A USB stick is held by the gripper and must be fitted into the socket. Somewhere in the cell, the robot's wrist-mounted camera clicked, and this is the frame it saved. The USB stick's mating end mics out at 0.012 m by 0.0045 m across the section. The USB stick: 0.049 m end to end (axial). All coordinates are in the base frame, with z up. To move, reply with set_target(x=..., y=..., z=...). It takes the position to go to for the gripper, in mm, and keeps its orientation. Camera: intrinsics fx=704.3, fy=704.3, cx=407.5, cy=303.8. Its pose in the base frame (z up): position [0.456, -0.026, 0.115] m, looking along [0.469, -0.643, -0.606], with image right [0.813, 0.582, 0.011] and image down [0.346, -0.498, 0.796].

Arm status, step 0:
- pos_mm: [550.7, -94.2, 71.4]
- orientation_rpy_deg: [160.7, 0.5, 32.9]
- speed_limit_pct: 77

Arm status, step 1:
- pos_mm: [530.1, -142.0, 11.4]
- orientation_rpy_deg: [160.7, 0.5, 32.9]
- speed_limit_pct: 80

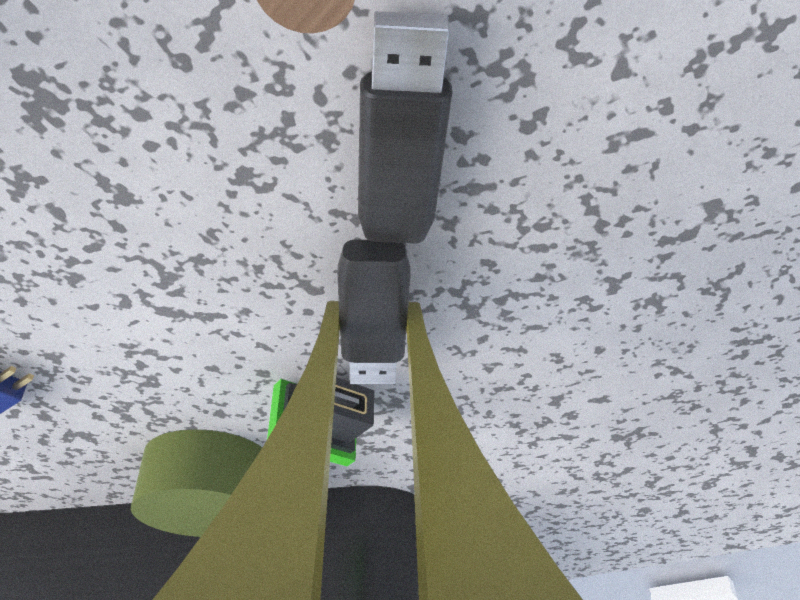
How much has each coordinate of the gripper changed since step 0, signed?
[-20.6, -47.8, -60.0]
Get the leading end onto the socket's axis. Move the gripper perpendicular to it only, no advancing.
set_target(x=530.1, y=-142.0, z=11.4)
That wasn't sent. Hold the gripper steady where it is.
set_target(x=530.1, y=-142.0, z=11.4)
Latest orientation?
[160.7, 0.5, 32.9]
